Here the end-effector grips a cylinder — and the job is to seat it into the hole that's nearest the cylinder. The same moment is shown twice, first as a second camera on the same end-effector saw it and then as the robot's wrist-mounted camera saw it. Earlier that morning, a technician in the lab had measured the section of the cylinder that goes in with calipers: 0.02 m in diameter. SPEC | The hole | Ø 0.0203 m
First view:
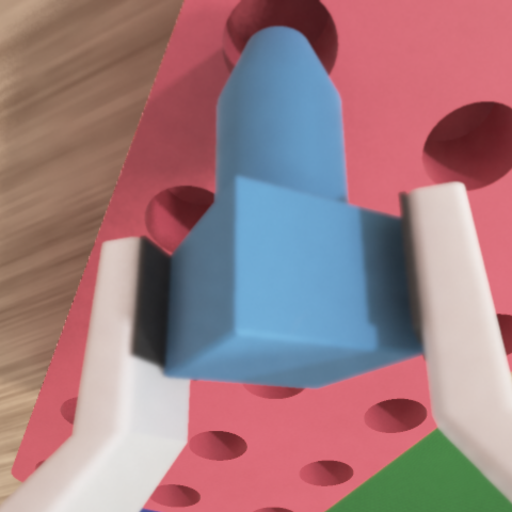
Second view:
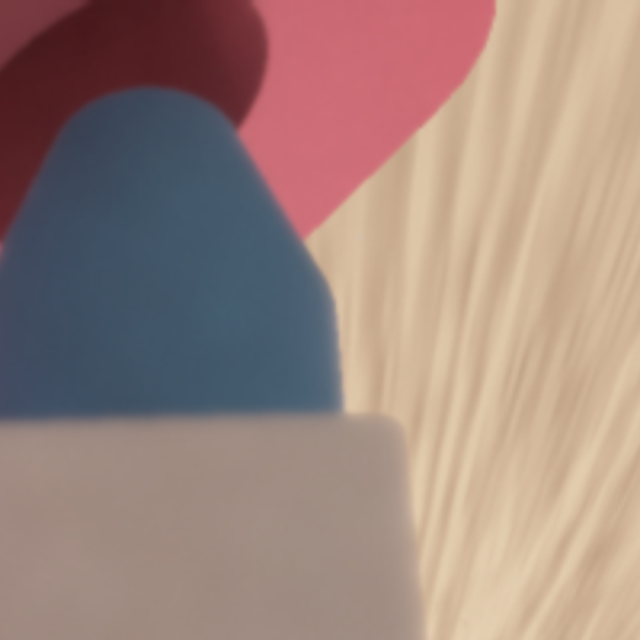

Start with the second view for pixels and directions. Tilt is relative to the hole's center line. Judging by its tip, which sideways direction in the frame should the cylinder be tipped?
Left

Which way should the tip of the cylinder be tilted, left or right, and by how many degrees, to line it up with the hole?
Left, 21 degrees

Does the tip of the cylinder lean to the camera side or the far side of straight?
It leans to the far side, by 15°.

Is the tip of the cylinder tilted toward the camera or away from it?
away

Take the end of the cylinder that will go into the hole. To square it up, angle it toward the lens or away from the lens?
Toward the lens

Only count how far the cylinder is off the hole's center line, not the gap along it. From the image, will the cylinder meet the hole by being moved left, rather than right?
Yes

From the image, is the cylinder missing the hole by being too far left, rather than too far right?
No
